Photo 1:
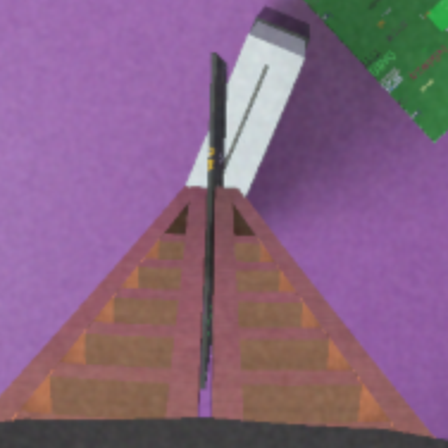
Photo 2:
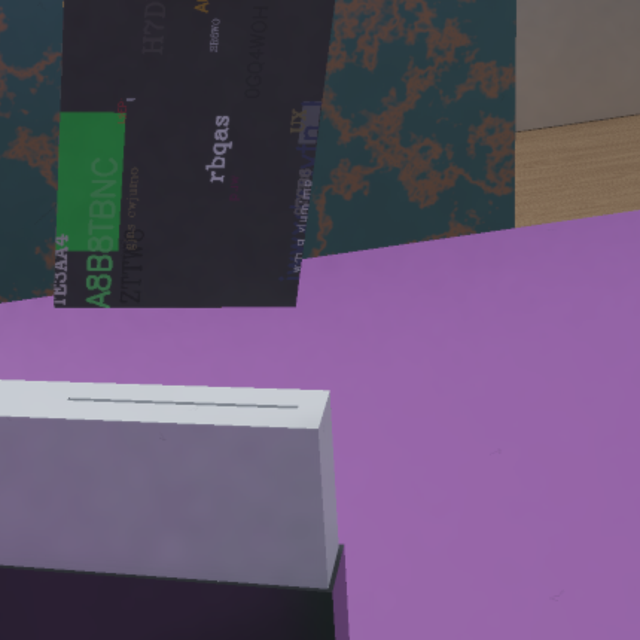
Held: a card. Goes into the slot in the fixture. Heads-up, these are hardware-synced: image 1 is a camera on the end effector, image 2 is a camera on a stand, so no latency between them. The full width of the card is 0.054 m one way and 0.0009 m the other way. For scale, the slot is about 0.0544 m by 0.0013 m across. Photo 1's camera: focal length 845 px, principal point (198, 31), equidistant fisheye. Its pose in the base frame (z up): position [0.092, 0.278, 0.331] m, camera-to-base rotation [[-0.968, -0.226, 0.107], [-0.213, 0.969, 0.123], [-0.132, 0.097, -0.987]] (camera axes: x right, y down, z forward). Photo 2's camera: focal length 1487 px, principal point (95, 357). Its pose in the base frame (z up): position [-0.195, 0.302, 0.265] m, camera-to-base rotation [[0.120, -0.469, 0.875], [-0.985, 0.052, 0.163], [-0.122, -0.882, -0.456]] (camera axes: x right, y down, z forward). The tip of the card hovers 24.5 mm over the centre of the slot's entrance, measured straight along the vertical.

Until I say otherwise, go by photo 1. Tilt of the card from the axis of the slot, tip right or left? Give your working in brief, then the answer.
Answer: Tip at (222, 170)
50 mm back along its center line: (216, 196)
If it were straight, that would be at (196, 234)
The difference has a component of 19.0 px right
At about 5.02 px/mm, that's 19.0 / 5.02 = 3.8 mm
Its back end leans asin(3.8 / 50) = 4° that way, so its tip points left
So: Left

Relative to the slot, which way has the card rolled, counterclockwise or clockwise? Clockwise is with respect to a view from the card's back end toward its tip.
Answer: Counterclockwise

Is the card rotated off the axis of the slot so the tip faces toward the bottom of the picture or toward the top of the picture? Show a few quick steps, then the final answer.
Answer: Tip at (222, 170)
50 mm back along its center line: (216, 196)
If it were straight, that would be at (196, 234)
The difference has a component of 37.6 px toward the top of the picture
At about 4.77 px/mm, that's 37.6 / 4.77 = 7.9 mm
Its back end leans asin(7.9 / 50) = 9° that way, so its tip points toward the bottom of the picture
So: Down

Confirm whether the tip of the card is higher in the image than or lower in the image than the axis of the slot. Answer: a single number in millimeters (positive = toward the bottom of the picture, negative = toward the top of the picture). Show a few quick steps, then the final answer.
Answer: Tip at (222, 170), slot at (230, 152)
Gap along the axis ≈ 24.5 mm
Pushed straight in, it lands at (231, 148)
Its miss has a component of 4.3 px toward the top of the picture
Scale that way ≈ 3.41 px/mm
Offset = 4.3 / 3.41 = 1.3 mm
So: -1.3
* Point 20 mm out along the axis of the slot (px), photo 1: (223, 170)
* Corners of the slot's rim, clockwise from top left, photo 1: (263, 67), (268, 69), (198, 232), (194, 230)
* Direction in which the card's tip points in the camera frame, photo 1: [0.05, 0.06, 1.00]
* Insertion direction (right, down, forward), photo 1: [0.13, -0.10, 0.99]
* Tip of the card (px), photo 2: (175, 307)
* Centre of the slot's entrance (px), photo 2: (180, 403)
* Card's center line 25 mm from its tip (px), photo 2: (183, 204)
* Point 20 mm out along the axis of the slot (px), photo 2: (171, 325)
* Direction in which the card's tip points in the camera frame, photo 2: [-0.04, 0.86, 0.51]
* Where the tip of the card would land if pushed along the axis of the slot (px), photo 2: (185, 403)

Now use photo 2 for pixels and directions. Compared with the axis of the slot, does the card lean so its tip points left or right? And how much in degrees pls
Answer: Left, 9°
